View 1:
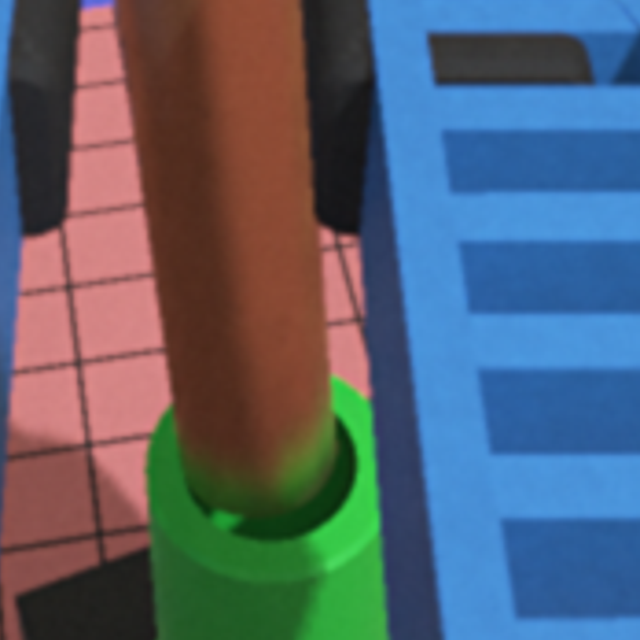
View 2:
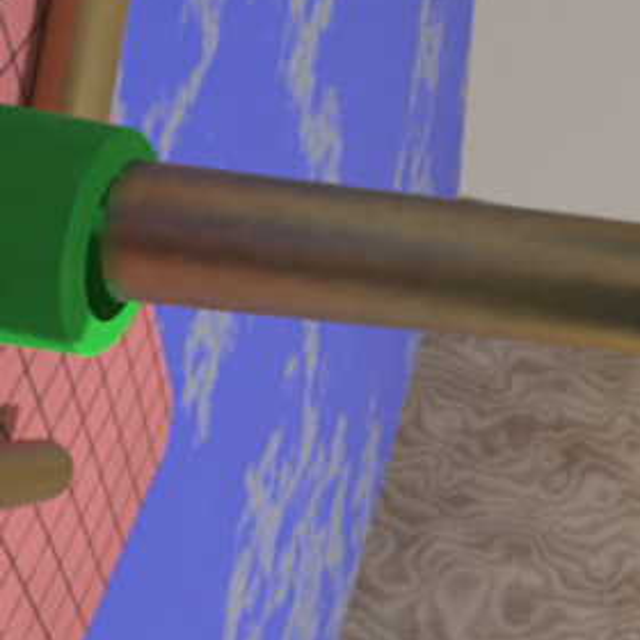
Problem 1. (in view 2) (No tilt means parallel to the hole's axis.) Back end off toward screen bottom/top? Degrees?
Toward screen top, 4°
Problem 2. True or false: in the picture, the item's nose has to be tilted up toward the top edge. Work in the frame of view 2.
True
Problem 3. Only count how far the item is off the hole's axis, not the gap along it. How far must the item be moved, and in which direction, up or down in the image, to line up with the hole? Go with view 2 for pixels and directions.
1.0 mm down
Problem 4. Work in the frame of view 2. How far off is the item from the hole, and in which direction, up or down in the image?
1.0 mm up
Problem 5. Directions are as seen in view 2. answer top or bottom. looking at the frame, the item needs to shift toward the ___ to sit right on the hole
bottom
